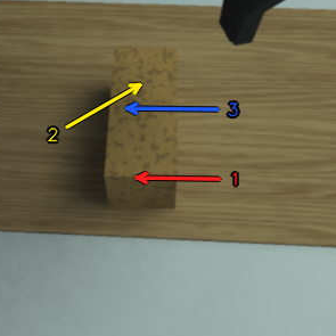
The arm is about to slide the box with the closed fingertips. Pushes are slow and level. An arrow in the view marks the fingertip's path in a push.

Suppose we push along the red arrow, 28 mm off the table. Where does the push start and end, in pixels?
From (219, 179) to (137, 177)

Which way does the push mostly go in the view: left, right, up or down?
left

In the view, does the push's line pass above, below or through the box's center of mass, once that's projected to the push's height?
Below it

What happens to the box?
It slides, and turns clockwise by about 25° (seen from above).
